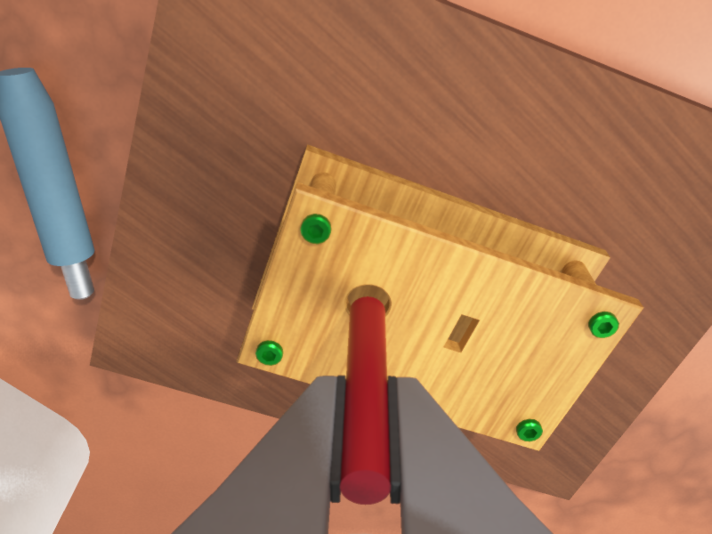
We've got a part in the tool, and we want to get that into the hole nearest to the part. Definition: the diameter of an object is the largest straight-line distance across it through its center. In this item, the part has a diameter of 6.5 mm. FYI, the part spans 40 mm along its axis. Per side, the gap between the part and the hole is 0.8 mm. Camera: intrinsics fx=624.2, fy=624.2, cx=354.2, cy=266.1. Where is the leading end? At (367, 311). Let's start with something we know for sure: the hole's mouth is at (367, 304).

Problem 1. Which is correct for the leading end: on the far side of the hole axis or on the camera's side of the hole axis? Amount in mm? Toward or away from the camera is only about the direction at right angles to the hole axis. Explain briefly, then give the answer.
Leading end at (367, 311), hole at (367, 304)
Gap along the axis ≈ 1.5 mm
Pushed straight in, it lands at (367, 306)
Its miss has a component of 2.6 px away from the camera
Scale that way ≈ 4.46 px/mm
Offset = 2.6 / 4.46 = 0.6 mm
Answer: Far side, 0.6 mm

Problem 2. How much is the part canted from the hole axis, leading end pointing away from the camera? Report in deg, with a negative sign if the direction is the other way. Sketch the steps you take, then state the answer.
If it were straight, the part would be seen about 35° from end-on
It's seen about 34° from end-on
Its rear end leans 35 - 34 = 1° towards the camera, so its leading end points away from the camera
Answer: 1

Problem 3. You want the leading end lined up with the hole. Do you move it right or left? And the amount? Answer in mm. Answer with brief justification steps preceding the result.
Leading end at (367, 311), hole at (367, 304)
Gap along the axis ≈ 1.5 mm
Pushed straight in, it lands at (367, 306)
Its miss has a component of 0.4 px left
Scale that way ≈ 5.38 px/mm
Offset = 0.4 / 5.38 = 0.1 mm
Answer: Right, 0.1 mm

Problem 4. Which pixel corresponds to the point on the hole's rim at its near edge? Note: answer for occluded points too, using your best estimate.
(368, 285)

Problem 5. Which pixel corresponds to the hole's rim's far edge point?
(367, 321)

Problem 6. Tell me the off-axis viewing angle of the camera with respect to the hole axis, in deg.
34°

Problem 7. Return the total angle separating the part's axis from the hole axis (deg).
0°
